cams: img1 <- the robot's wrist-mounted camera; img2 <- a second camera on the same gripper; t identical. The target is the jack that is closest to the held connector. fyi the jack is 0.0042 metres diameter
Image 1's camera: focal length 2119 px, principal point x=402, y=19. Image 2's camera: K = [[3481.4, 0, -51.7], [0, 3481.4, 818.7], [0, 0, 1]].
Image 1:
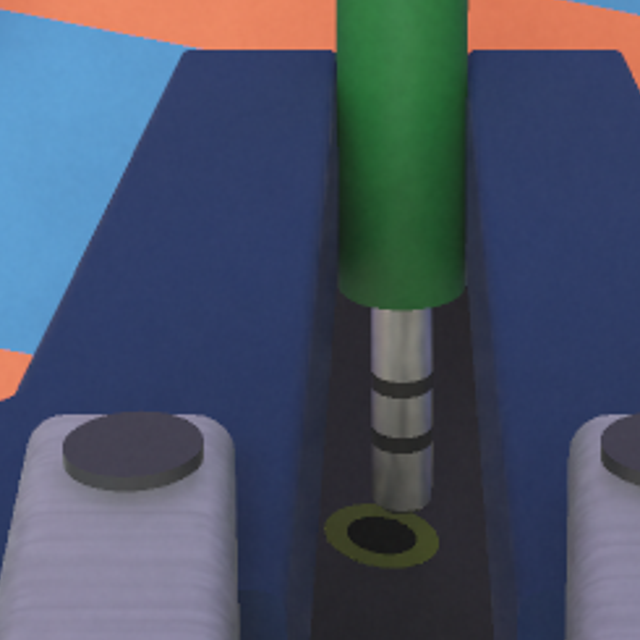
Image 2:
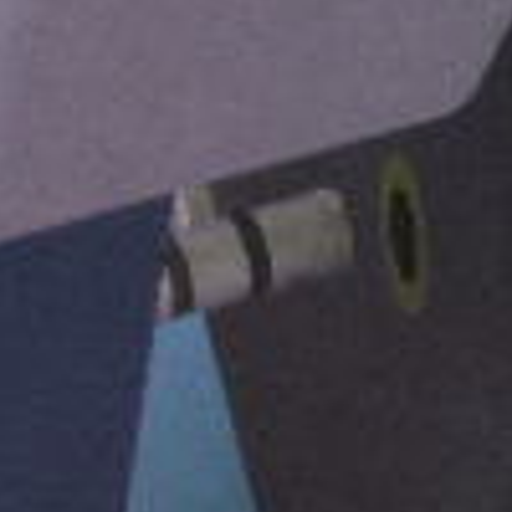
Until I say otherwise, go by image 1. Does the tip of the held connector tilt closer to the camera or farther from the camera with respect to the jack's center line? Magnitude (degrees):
Closer, 1°

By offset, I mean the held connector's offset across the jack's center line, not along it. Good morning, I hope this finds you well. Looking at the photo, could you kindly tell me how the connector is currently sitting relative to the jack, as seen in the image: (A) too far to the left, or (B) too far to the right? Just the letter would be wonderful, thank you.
B

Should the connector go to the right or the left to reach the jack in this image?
The left

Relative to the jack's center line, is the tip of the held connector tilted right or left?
Right

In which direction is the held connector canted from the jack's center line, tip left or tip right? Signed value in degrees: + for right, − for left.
8
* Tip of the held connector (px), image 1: x=402, y=504
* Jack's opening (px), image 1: x=381, y=535
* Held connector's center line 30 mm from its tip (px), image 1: x=402, y=15
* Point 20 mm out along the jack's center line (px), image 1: x=431, y=226
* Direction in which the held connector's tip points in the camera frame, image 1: [0.00, 0.96, 0.28]
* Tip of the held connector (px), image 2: x=348, y=225
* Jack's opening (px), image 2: x=404, y=234
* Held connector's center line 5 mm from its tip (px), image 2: x=239, y=256
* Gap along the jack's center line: 2.2 mm
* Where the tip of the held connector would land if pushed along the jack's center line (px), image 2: x=398, y=218
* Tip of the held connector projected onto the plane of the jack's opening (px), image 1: x=396, y=537
